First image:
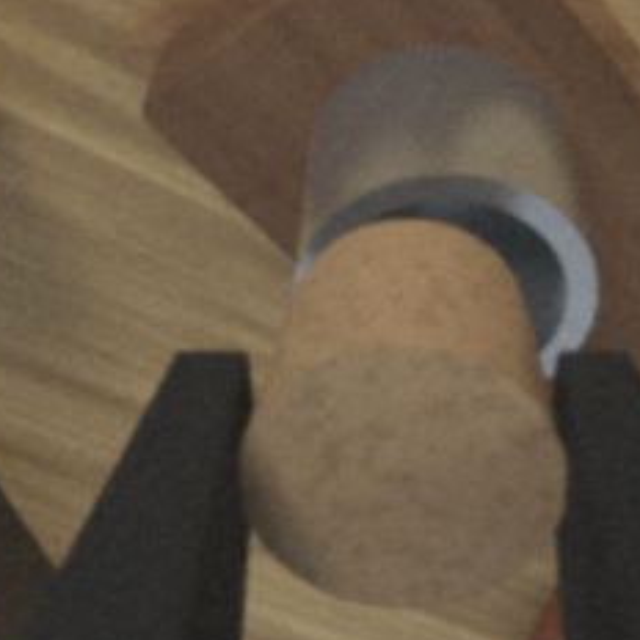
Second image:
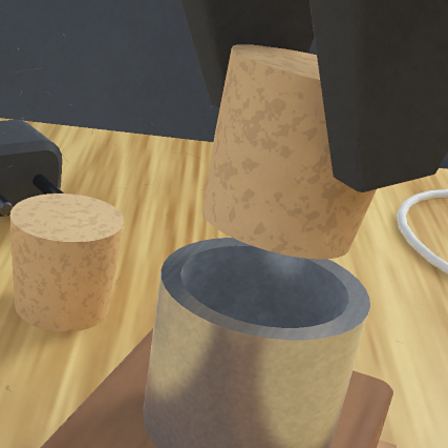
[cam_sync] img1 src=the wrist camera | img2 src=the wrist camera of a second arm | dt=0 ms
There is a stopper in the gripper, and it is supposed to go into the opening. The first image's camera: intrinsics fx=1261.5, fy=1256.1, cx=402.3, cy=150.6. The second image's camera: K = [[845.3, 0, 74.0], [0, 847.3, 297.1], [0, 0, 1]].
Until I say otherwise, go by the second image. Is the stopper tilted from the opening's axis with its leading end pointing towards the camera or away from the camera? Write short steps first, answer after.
Leading end at (275, 227)
20 mm back along its center line: (310, 112)
If it were straight, that would be at (297, 113)
The difference has a component of 4.1 px away from the camera
At about 1.81 px/mm, that's 4.1 / 1.81 = 2.3 mm
Its back end leans asin(2.3 / 20) = 7° that way, so its leading end points towards the camera
Final answer: Towards
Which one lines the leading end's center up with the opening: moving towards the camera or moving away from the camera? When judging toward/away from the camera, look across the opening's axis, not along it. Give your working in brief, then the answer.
The second image: leading end at (275, 227), opening at (263, 283)
The first image: leading end at (409, 322), opening at (445, 299)
Let g be the gap along the axis, d the offset away from the second image's camera, and s the offset to the right in the second image
s ≈ 0.0 mm
In the second image it looks 9.7 mm out along the axis: 0.89 g + 0.46 d = 9.7
In the first image it looks 2.4 mm out along the axis: 0.63 g - 0.51 d - 0.58 s = 2.4
Solving: g = 8.1 mm, d = 5.3 mm
Final answer: Towards
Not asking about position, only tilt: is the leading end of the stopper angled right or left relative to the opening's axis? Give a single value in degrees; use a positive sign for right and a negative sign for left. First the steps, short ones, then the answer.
Leading end at (275, 227)
20 mm back along its center line: (310, 112)
If it were straight, that would be at (297, 113)
The difference has a component of 12.0 px right
At about 6.41 px/mm, that's 12.0 / 6.41 = 1.9 mm
Its back end leans asin(1.9 / 20) = 5° that way, so its leading end points left
Final answer: -5
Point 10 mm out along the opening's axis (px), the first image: (448, 357)
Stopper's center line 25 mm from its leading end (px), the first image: (402, 469)
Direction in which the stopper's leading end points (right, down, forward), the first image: [0.03, -0.41, 0.91]
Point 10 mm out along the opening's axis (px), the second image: (274, 230)
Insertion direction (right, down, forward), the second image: [-0.06, 0.86, 0.50]
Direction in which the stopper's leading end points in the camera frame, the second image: [-0.18, 0.89, 0.42]
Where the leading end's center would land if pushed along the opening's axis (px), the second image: (266, 269)
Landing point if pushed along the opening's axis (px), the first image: (409, 276)
